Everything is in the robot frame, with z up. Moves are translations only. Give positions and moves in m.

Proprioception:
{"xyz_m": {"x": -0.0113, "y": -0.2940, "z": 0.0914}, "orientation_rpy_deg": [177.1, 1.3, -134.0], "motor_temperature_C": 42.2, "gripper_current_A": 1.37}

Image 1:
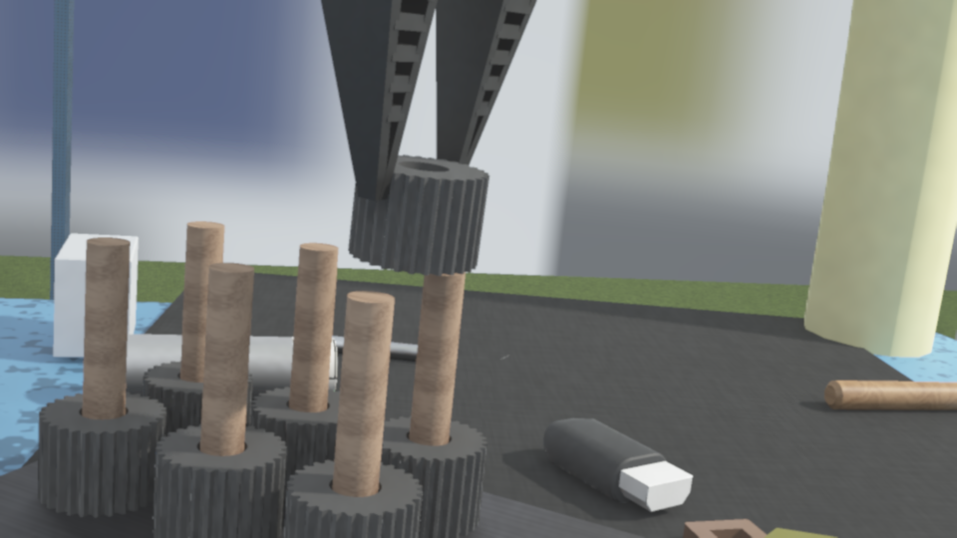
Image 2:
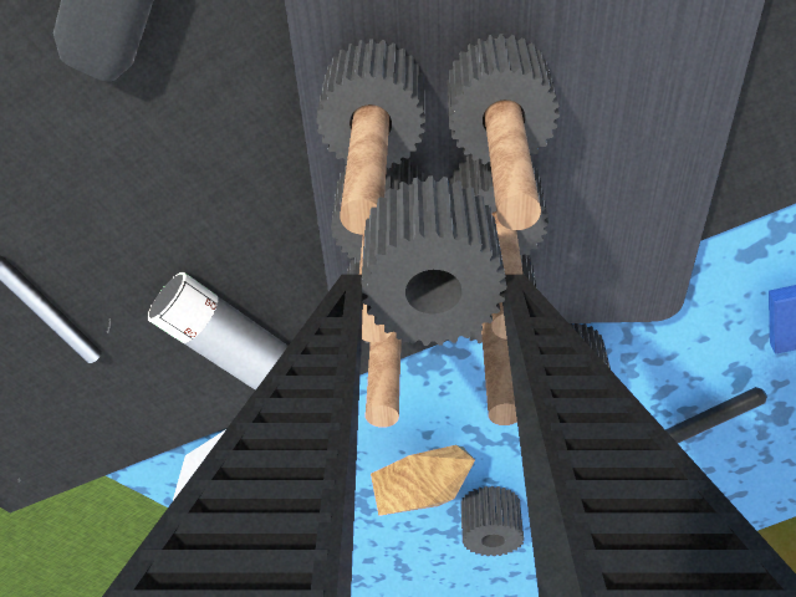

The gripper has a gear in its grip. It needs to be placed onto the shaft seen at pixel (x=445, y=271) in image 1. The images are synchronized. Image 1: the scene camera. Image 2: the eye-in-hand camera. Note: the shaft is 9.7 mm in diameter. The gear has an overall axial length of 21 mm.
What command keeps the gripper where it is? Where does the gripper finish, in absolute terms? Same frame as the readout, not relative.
{"x": -0.0113, "y": -0.2940, "z": 0.0914}
